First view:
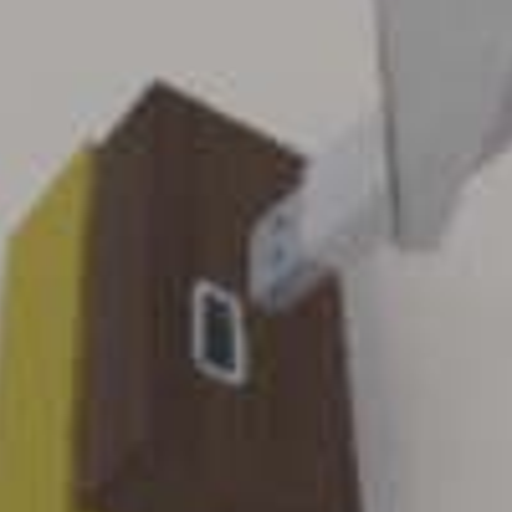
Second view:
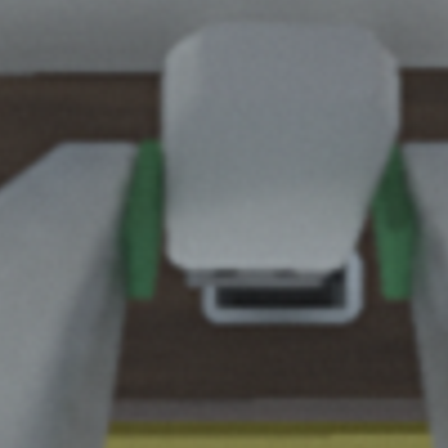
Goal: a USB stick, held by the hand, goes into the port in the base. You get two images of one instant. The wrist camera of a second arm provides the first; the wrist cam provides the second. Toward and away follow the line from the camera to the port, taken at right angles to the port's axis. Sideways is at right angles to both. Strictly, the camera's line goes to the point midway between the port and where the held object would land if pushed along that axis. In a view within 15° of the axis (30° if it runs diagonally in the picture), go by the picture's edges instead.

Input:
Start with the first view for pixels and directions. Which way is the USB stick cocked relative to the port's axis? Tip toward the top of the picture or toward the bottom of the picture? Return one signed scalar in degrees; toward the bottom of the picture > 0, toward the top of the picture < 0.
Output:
-4.0
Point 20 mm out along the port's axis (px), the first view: (313, 236)
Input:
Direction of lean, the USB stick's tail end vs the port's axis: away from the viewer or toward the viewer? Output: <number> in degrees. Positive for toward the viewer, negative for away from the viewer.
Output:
3.6
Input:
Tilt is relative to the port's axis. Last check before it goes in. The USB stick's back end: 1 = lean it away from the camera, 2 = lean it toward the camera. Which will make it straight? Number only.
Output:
1
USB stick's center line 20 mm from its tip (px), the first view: (369, 184)
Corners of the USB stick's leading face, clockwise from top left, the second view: (186, 236), (320, 238), (321, 287), (185, 286)
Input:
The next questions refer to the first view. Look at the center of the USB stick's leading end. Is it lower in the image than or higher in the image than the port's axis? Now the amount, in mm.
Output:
Higher, 1 mm
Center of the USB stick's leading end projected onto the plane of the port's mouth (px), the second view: (259, 284)
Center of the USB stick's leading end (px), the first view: (264, 272)
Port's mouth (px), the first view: (218, 332)
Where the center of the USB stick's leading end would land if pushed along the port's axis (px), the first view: (217, 319)
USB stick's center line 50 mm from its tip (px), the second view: (284, 75)
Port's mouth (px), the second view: (281, 283)
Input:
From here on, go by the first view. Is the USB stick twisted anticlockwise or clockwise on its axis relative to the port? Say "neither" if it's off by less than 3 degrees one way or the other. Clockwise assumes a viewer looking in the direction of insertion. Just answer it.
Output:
neither
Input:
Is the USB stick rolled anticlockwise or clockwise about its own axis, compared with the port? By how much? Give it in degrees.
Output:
Anticlockwise, 0.1 degrees
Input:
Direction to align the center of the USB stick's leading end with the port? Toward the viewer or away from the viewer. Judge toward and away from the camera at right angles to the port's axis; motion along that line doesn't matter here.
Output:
Toward
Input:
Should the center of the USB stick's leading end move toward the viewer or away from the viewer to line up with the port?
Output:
Toward
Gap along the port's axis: 10 mm
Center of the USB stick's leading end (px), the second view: (253, 262)
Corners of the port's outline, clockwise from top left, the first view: (202, 289), (233, 303), (235, 376), (202, 362)
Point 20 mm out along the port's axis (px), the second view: (272, 236)
